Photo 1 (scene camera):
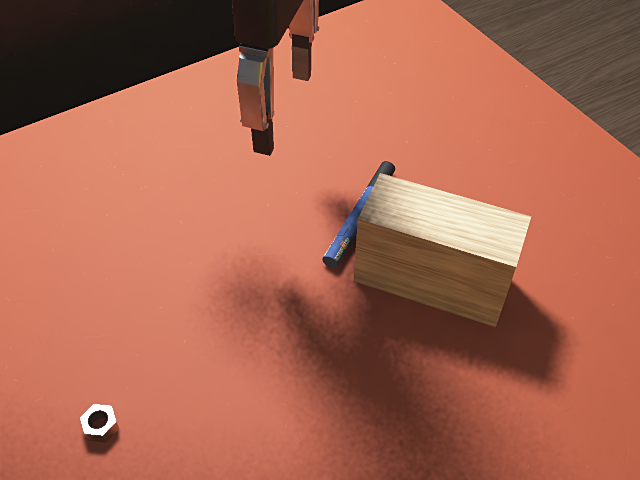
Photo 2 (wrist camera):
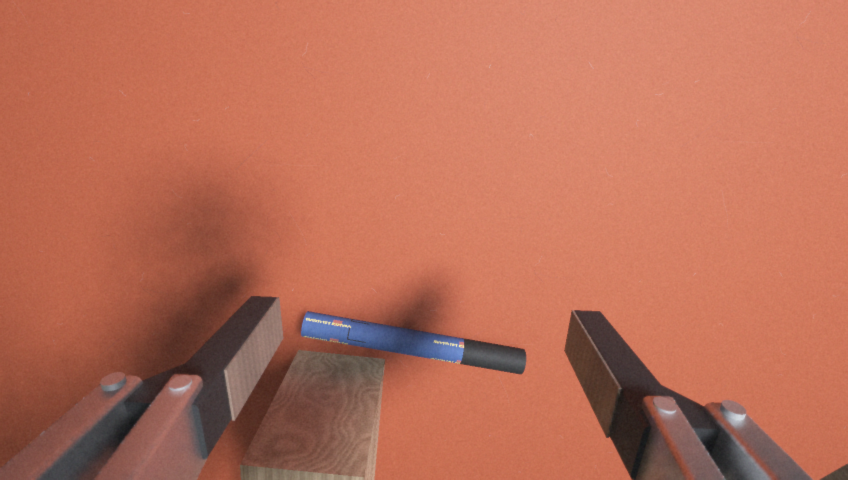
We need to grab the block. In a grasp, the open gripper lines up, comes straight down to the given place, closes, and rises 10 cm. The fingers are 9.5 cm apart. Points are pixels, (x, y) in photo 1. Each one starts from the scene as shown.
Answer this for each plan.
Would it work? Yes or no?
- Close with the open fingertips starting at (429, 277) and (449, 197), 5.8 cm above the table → Yes
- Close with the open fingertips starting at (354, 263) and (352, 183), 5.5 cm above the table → No
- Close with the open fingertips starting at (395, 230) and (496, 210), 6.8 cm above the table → No
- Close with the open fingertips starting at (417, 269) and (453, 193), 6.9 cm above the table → Yes
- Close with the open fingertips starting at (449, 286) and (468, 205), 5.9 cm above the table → Yes
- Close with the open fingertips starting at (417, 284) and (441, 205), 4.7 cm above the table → Yes
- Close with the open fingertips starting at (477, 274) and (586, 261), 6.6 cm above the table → No
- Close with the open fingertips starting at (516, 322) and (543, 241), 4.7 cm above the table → No
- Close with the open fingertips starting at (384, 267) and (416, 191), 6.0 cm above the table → Yes
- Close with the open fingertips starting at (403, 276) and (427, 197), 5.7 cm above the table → Yes
